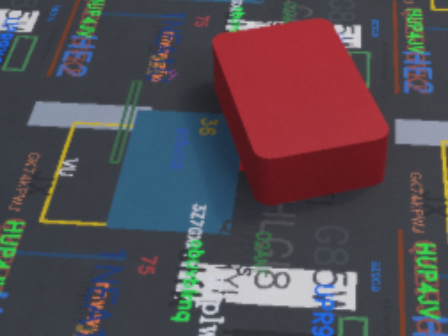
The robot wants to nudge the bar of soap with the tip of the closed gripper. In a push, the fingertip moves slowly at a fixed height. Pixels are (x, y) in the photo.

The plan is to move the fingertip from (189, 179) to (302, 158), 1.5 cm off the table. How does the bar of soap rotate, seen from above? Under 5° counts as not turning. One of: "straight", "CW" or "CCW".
CCW
